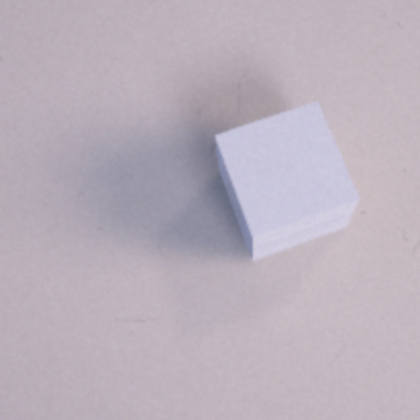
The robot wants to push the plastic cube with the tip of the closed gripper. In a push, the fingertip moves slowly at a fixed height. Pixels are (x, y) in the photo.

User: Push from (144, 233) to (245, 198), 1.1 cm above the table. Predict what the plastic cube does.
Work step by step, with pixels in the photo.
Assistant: In the photo, it goes mostly right.
The center of mass is at (283, 183).
The push's line passes through the center of mass.
Pushing right, through the center of mass, slides it with almost no turn.
Answer: It slides along with almost no turn.
